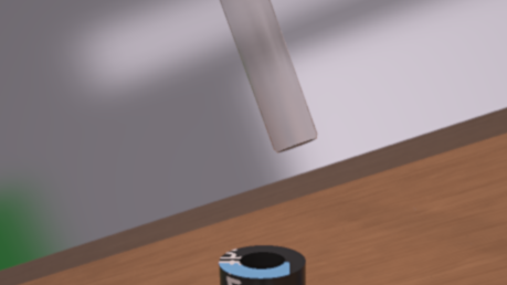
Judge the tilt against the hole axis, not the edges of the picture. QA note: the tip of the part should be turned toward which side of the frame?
Left
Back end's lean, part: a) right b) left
b
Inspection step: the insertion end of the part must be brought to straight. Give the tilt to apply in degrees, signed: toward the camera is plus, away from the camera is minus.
-6°
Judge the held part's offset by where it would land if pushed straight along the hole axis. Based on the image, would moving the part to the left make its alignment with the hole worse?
No
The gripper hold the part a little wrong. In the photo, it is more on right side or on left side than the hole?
Right side
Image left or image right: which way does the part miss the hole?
Image right
